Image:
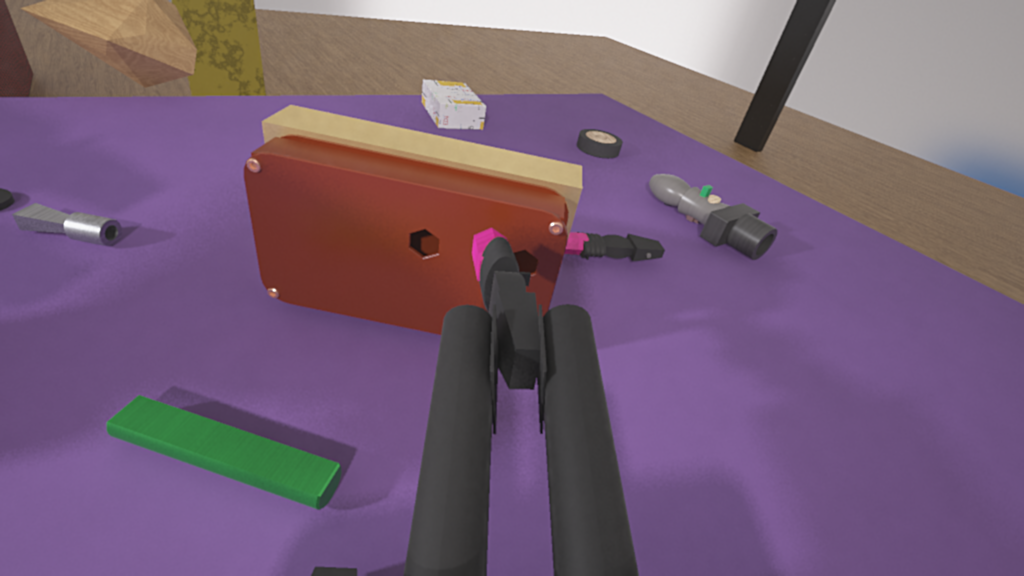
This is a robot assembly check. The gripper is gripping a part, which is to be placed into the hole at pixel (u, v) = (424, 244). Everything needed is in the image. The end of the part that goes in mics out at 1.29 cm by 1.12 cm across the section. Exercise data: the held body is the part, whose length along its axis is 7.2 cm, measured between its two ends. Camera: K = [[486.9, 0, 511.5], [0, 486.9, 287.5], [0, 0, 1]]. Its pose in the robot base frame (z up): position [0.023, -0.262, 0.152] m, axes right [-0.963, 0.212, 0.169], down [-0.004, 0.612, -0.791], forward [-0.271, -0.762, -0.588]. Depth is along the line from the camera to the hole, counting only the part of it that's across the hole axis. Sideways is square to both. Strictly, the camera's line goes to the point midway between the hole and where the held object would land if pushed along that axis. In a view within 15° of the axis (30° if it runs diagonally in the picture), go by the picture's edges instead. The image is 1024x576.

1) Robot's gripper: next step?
Tilt the part's tail end 11 deg left and 14 deg away from the camera, pivoting on its tip. Move the part 22 mm left and 18 mm away from the camera. Then slide it straight in.
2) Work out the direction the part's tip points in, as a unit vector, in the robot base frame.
[-0.09, -0.98, -0.18]
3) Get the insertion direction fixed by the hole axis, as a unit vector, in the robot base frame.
[-0.33, -0.95, 0.00]
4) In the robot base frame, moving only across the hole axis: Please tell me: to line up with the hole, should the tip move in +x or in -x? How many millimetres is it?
+x, 24 mm
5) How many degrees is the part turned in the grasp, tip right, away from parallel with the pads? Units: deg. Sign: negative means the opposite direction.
-9
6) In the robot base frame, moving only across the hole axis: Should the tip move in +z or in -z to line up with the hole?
-z
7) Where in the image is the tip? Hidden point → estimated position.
(489, 244)
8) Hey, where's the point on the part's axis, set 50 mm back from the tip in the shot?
(510, 318)
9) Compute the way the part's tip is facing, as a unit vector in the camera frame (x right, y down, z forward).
[-0.15, -0.46, 0.88]
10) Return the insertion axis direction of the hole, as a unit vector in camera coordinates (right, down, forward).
[0.11, -0.58, 0.81]
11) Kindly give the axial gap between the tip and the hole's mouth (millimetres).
12 mm
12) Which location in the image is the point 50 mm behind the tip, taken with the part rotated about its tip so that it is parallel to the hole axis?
(460, 341)
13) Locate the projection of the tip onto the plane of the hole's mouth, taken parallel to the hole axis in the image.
(494, 228)
